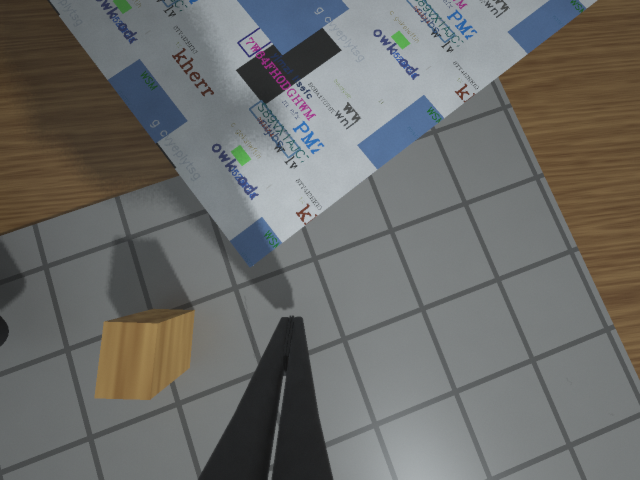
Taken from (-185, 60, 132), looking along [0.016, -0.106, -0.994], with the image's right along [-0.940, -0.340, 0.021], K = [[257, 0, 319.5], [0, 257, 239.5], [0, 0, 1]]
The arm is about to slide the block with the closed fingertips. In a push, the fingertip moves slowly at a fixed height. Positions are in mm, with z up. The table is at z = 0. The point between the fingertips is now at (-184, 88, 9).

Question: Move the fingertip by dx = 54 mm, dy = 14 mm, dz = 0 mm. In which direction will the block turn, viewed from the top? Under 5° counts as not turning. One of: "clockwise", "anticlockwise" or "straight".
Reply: anticlockwise
